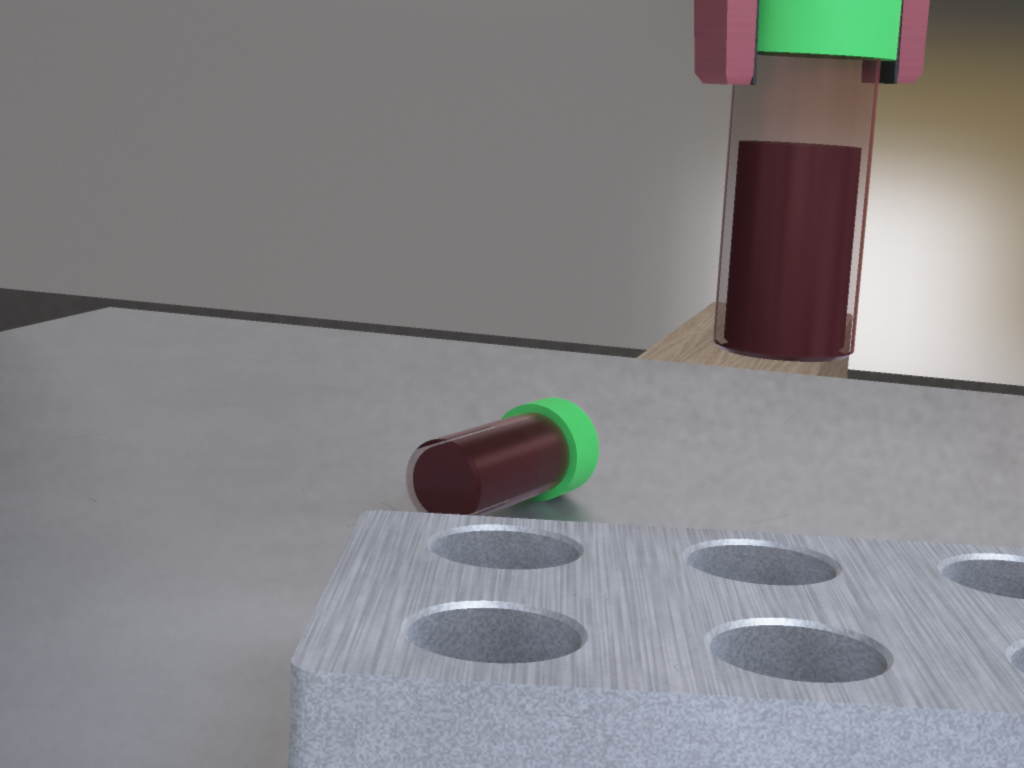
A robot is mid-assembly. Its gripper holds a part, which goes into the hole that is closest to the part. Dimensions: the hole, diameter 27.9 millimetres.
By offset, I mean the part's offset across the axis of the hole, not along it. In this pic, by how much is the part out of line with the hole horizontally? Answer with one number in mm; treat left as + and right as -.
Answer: -0.6 mm
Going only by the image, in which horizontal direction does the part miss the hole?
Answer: Rightward
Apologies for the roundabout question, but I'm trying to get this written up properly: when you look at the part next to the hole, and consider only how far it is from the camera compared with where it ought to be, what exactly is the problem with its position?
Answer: It's too far from the camera
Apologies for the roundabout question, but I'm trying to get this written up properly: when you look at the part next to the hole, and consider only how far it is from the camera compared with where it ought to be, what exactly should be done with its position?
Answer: Move it closer to the camera
